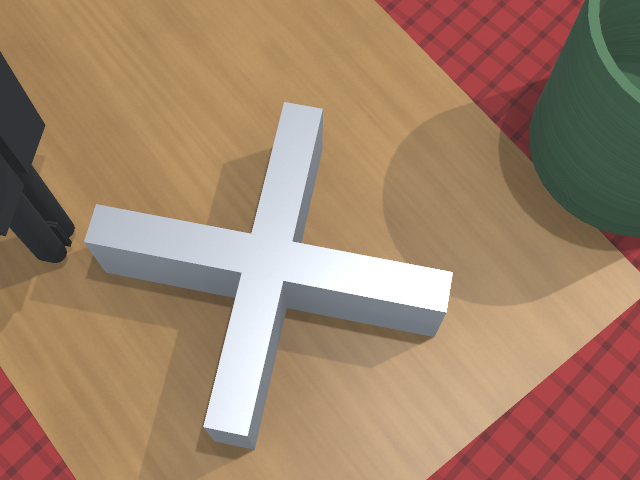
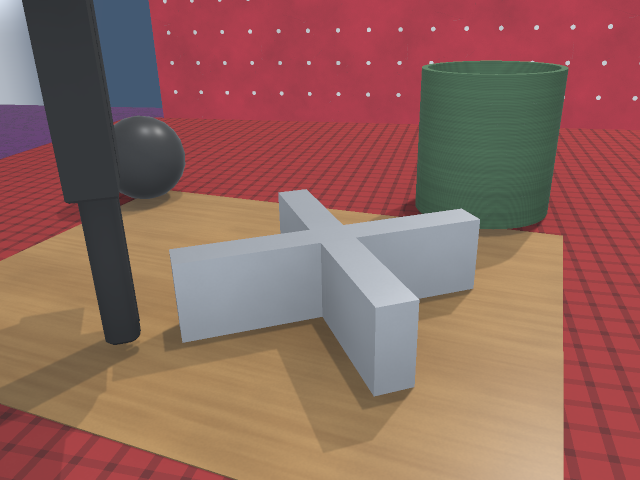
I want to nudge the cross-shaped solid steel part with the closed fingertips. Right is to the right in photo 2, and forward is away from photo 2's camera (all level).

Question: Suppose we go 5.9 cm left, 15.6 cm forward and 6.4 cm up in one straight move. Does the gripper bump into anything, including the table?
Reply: No.
